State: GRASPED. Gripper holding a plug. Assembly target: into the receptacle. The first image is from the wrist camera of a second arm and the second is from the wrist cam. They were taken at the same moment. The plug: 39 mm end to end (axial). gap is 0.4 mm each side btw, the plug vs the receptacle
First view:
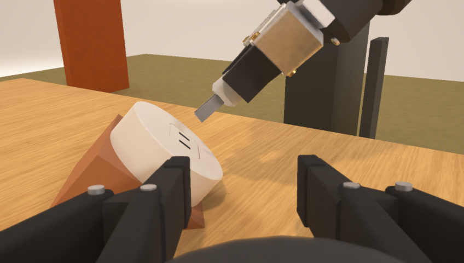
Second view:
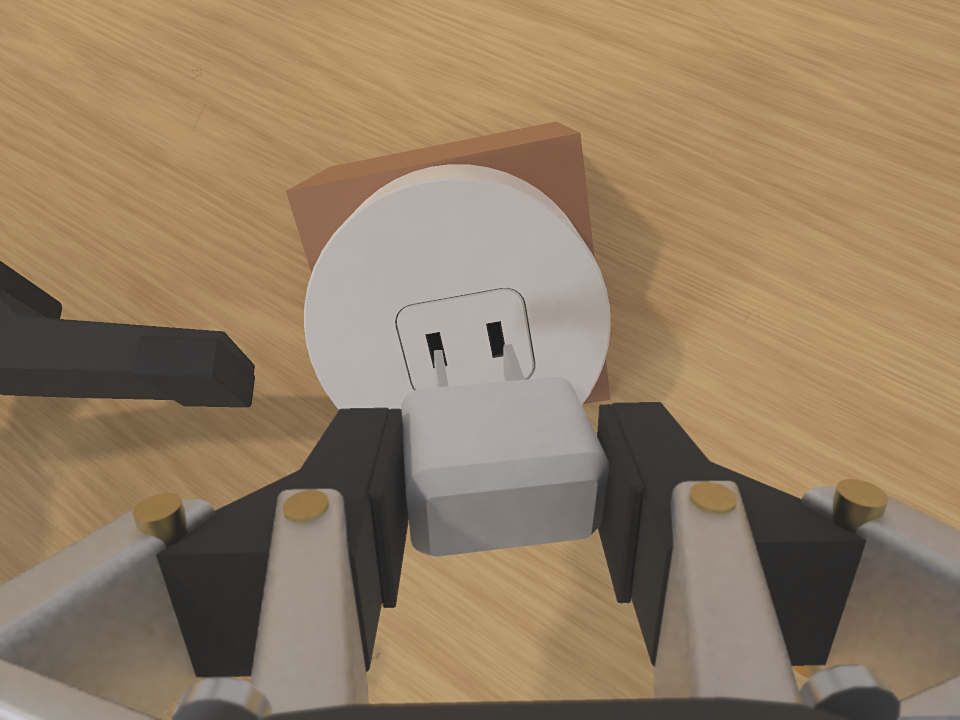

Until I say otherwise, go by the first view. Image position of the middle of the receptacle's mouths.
(184,140)
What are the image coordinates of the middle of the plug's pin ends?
(197,117)
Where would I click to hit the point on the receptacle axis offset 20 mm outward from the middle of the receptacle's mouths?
(207,114)
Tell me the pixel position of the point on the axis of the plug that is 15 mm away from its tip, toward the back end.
(217,99)
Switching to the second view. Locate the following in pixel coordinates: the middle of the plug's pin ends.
(473,360)
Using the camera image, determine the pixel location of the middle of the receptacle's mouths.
(466,345)
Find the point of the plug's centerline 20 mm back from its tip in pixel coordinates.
(489,428)
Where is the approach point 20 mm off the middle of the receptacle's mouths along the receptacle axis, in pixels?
(464,389)
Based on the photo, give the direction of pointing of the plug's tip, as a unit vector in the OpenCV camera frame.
[-0.14, -0.52, 0.84]
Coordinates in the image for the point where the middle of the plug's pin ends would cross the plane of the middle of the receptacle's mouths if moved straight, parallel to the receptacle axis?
(473,331)
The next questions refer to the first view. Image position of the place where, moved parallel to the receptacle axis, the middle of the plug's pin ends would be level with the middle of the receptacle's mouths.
(180,136)
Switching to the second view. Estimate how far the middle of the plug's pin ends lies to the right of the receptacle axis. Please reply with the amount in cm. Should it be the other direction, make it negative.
0.14
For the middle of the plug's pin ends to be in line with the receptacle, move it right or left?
Left
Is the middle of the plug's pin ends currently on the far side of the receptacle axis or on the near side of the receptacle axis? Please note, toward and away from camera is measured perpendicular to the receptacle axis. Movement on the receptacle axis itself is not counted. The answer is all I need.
Near side
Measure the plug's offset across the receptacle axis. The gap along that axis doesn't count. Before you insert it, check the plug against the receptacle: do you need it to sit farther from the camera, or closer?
Farther
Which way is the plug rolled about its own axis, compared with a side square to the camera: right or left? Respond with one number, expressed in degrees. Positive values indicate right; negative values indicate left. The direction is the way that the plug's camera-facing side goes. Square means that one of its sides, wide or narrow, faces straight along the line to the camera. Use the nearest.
11
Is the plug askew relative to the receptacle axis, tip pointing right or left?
Left
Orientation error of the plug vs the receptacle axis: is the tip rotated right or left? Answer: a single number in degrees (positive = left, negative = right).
8
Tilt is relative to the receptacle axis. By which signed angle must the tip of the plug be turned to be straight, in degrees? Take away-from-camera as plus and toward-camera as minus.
+7°
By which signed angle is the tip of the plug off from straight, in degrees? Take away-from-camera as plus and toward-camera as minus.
-7°
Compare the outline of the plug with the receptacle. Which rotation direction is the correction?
Counterclockwise
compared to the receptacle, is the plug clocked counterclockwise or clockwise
clockwise
